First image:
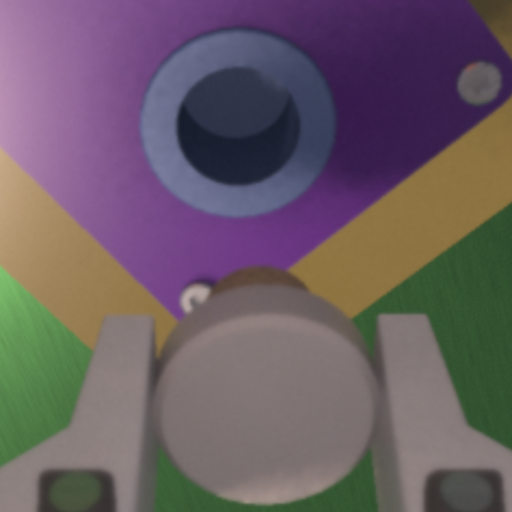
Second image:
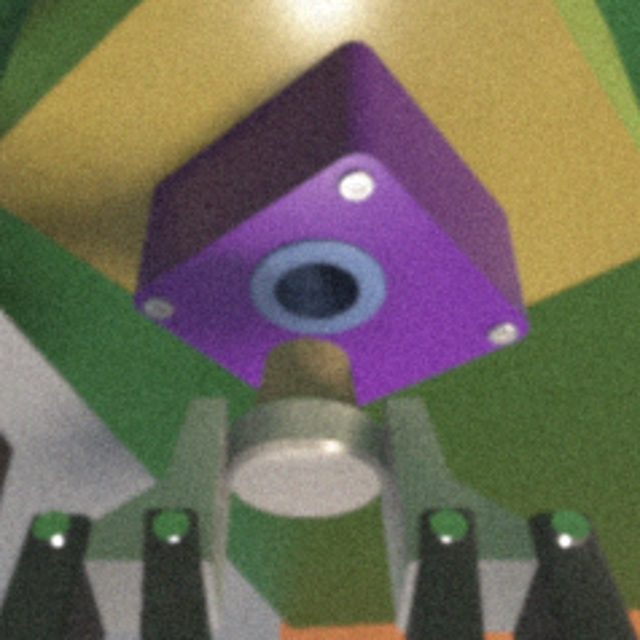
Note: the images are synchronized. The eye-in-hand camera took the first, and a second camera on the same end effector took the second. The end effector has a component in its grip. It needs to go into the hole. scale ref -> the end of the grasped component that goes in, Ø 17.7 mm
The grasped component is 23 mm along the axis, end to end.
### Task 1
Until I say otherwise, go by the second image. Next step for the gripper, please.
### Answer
Move the component 2 mm right and 15 mm away from the camera. Then guide it straight in.

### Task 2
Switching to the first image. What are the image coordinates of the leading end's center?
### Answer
(259, 316)

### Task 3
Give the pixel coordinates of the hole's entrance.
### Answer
(238, 128)

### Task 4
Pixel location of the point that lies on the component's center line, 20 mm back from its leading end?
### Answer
(266, 403)

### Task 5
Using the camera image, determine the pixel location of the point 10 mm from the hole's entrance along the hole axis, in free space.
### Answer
(239, 151)

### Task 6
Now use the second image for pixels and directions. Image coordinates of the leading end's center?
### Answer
(307, 364)

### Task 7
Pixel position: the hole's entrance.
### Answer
(317, 292)

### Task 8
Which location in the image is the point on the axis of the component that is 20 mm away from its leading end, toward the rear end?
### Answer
(305, 467)

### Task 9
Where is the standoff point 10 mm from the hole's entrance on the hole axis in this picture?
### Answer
(317, 329)

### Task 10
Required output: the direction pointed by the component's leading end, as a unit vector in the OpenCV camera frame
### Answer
[0.03, -0.82, 0.56]

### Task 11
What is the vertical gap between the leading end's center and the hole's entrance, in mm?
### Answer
30 mm

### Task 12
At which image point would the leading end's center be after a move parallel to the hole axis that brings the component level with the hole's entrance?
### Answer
(308, 239)

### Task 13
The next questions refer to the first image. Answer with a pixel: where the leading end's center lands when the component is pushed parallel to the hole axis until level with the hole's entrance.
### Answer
(252, 223)

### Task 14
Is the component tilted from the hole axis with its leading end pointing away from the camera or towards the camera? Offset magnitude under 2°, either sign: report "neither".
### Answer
neither
